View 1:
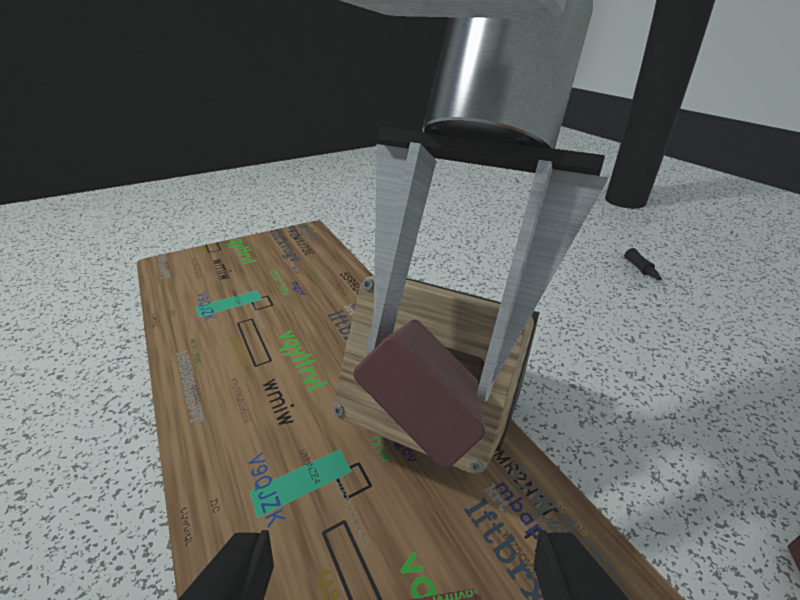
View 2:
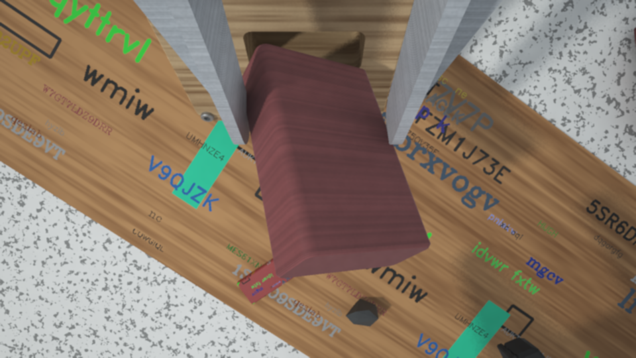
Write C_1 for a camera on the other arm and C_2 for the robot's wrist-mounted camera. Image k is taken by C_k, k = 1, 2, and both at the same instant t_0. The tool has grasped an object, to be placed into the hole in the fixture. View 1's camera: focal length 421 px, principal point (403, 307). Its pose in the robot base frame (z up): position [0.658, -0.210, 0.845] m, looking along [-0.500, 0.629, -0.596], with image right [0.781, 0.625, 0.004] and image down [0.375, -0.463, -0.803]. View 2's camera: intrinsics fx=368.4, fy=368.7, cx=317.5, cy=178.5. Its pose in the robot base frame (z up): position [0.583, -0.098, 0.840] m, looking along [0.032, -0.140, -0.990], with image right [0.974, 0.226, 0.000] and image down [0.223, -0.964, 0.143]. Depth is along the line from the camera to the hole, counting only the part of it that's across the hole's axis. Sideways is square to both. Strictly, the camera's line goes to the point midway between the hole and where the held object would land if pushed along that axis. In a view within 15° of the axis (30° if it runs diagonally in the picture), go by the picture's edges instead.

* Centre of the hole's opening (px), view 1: (438, 364)
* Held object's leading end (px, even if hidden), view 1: (433, 363)
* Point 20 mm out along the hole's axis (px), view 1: (427, 370)
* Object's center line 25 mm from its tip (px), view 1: (429, 373)
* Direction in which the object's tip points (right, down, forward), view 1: [0.14, -0.05, 0.99]
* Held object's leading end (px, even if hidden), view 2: (305, 75)
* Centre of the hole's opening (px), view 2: (304, 52)
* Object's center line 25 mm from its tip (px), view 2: (320, 129)
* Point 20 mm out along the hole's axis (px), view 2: (304, 93)
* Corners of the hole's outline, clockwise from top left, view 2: (241, 31), (366, 31), (360, 70), (250, 70)
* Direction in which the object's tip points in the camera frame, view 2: [-0.23, -0.88, 0.43]
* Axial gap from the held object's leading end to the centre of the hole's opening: 14.2 mm
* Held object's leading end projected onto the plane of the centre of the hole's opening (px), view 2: (305, 46)
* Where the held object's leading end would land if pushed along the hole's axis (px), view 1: (441, 359)
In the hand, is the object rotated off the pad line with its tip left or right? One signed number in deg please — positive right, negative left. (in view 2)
-13
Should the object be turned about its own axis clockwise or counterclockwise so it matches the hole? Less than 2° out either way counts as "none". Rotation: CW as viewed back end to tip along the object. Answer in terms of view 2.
Counterclockwise
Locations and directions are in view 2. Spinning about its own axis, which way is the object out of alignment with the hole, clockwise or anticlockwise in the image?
It's out clockwise.
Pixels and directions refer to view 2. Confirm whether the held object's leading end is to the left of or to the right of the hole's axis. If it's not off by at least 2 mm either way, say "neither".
neither
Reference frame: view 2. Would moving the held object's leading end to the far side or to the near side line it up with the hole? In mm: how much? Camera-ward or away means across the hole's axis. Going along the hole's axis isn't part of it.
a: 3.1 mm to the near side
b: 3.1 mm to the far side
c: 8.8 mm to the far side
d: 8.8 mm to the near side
b
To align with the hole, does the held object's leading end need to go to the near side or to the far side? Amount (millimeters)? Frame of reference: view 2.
3.1 mm to the far side
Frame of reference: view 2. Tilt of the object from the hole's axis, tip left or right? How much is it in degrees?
13° left
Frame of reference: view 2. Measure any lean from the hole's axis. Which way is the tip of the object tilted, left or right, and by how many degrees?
Left, 13 degrees
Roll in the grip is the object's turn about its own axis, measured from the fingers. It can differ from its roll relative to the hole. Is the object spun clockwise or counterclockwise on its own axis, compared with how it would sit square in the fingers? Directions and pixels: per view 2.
Clockwise
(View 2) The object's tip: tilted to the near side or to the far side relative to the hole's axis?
Far side
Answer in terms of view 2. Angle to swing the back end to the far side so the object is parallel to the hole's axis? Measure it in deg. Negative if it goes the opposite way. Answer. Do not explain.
+2
